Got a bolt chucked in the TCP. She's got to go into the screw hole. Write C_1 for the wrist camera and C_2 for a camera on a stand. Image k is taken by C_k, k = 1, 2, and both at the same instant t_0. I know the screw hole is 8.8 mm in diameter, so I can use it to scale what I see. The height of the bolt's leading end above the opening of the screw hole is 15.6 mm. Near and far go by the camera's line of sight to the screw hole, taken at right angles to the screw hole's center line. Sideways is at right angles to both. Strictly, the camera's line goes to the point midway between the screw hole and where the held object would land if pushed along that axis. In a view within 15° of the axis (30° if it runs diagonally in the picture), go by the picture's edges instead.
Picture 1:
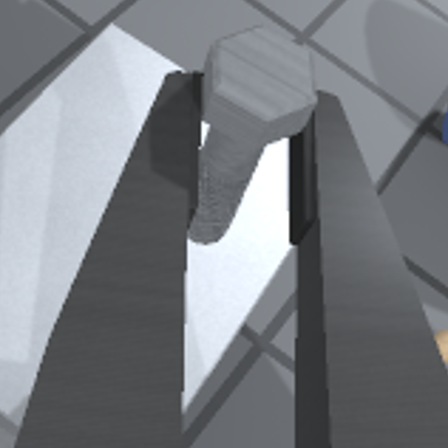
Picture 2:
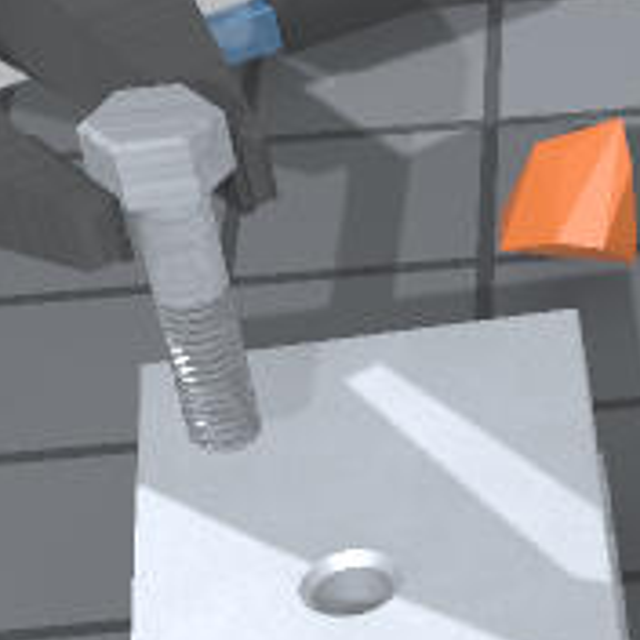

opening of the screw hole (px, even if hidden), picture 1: (160, 195)
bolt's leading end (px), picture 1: (202, 222)
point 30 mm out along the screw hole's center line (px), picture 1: (199, 92)
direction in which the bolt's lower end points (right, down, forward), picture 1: [-0.25, 0.55, 0.80]
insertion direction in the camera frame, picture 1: [-0.29, 0.56, 0.78]
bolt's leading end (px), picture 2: (226, 433)
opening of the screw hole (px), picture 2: (351, 583)
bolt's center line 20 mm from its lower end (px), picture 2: (188, 277)
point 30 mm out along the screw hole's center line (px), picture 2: (295, 365)
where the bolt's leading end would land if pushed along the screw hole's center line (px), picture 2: (256, 543)
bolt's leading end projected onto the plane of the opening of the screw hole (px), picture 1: (181, 267)

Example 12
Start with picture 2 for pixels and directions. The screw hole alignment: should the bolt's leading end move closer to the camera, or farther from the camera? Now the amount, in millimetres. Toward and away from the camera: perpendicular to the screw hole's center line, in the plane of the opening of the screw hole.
10.7 mm closer

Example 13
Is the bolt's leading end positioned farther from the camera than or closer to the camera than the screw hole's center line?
farther

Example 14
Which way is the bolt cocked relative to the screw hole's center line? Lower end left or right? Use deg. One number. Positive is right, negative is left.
-1.5

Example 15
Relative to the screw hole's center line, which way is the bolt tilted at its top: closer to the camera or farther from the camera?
farther

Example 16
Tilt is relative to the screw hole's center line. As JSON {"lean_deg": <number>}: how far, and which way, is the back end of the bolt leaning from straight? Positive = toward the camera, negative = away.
{"lean_deg": -2.1}
